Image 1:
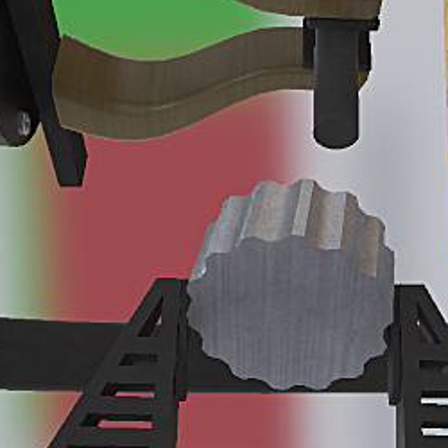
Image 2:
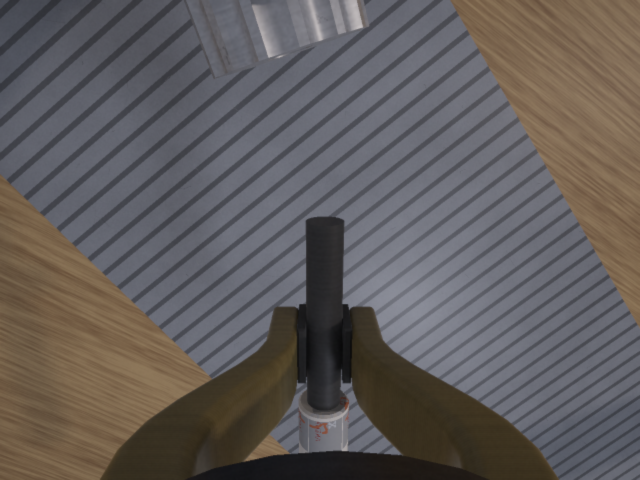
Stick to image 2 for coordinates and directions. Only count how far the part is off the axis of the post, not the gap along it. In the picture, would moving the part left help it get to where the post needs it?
No
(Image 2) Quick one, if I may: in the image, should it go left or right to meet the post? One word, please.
right
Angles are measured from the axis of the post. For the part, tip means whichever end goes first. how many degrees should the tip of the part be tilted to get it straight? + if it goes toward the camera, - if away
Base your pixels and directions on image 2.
+6°
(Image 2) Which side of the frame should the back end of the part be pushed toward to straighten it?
Right
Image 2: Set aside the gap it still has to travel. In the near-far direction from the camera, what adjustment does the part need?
Move it farther from the camera.
